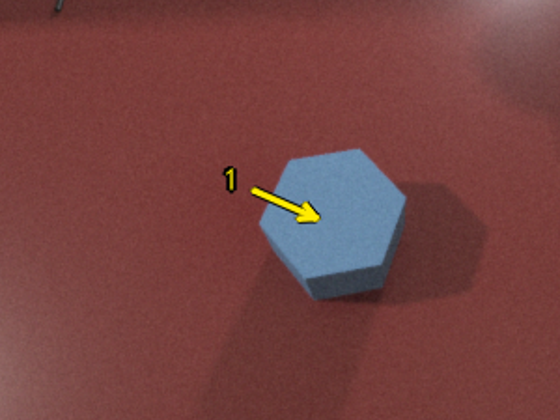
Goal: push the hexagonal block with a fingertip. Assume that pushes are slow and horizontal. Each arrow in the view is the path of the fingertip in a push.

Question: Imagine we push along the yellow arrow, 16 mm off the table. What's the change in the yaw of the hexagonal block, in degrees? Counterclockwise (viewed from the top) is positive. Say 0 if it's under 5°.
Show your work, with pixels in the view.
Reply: The push goes from (254, 190) to (315, 217).
In the view, it goes mostly right.
The center of mass is at (336, 225).
The push's line passes through the center of mass.
Pushing right, through the center of mass, slides it with almost no turn.
Answer: 0
